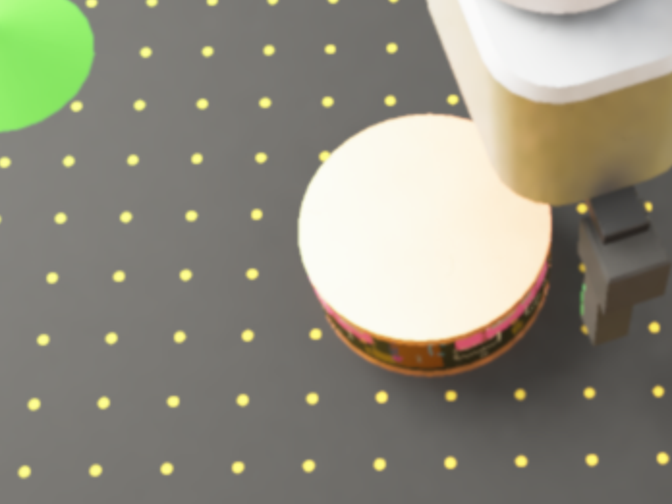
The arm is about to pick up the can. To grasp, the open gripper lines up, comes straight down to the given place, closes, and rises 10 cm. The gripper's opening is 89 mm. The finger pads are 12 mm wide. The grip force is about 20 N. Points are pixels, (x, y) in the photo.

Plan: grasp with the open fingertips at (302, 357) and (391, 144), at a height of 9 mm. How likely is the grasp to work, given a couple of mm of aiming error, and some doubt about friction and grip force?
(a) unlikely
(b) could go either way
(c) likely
b
